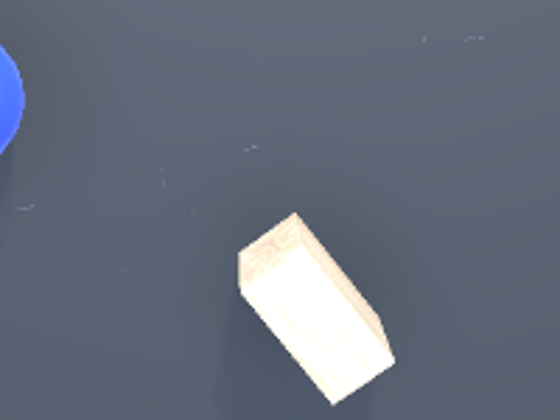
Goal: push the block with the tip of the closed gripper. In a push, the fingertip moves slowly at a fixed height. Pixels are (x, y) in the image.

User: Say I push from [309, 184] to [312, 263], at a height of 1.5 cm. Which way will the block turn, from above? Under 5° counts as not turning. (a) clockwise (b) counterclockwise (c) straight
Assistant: b
